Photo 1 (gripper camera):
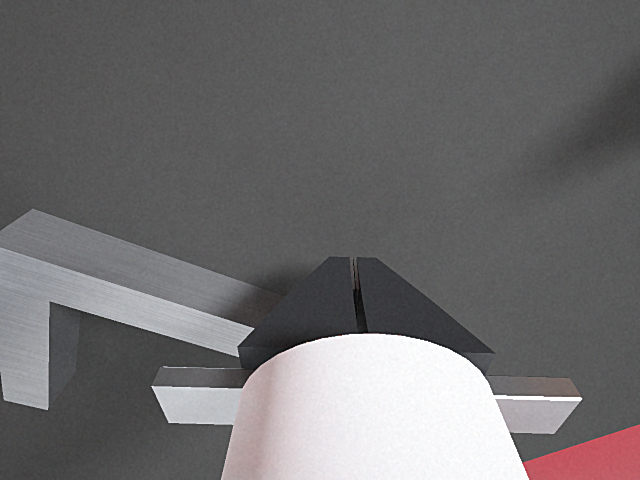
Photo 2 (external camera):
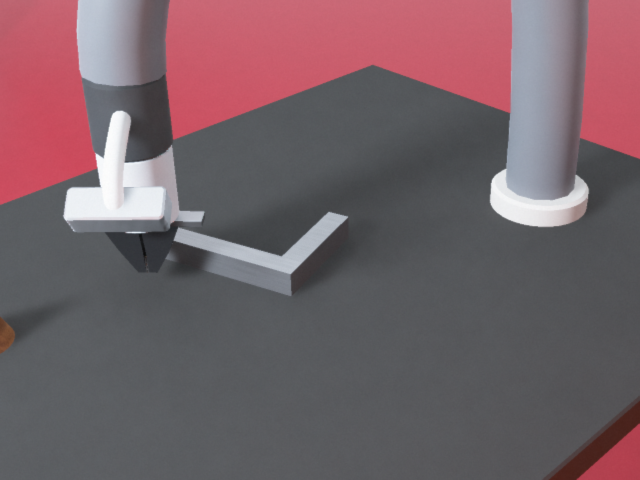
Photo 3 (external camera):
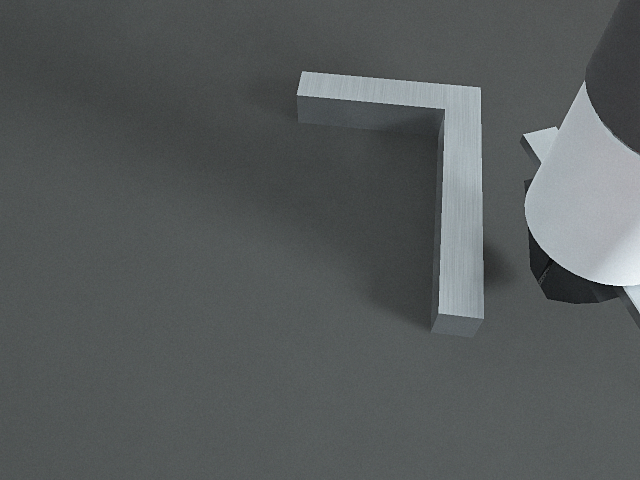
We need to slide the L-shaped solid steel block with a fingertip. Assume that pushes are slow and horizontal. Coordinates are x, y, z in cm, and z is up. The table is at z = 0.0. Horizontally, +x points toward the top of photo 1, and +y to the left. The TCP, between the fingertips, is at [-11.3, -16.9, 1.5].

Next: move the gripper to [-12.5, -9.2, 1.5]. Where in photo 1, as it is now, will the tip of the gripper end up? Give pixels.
[151, 296]

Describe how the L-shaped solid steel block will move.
It slides along with almost no turn.

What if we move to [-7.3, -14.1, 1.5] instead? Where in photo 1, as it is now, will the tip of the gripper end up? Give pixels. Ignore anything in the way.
[265, 170]

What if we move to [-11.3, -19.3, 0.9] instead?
[415, 266]

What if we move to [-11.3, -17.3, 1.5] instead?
[362, 274]

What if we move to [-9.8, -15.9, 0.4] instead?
[324, 224]

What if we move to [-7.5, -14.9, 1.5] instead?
[293, 176]
